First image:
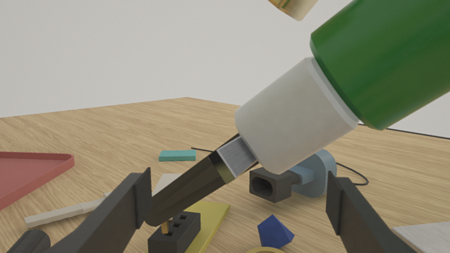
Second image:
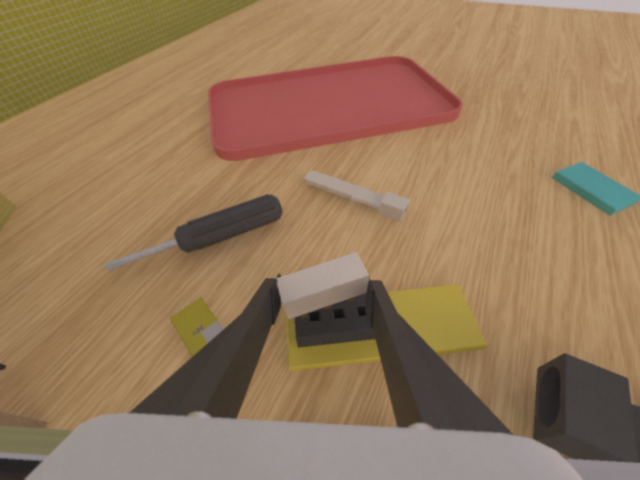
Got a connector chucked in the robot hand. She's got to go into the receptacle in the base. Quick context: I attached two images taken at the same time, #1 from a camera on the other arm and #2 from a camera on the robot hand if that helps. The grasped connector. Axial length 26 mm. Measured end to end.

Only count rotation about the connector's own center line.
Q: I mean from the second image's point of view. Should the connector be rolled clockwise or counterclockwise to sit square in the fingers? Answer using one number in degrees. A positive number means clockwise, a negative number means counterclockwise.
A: +20
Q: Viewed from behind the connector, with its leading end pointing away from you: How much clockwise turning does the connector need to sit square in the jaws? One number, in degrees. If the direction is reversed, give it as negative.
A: +20
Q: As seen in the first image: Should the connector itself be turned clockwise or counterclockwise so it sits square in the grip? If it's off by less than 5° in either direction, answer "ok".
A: clockwise
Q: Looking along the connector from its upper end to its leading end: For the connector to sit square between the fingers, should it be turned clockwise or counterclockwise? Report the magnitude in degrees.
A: clockwise, 20°
